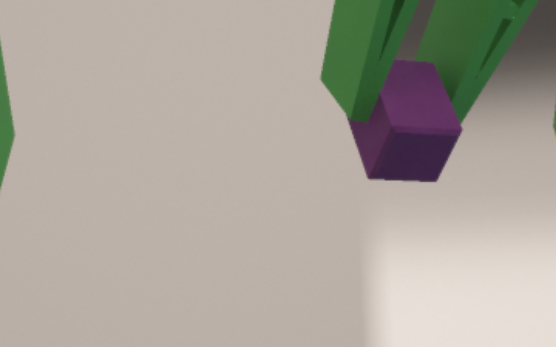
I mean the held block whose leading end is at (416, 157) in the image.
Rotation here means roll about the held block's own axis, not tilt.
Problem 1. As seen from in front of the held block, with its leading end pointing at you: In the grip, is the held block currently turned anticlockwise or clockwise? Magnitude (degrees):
anticlockwise, 8°

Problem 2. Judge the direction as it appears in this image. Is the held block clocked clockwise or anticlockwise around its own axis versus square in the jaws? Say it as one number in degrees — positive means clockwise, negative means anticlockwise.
-8

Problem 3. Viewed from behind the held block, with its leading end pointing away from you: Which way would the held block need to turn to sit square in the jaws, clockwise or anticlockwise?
anticlockwise
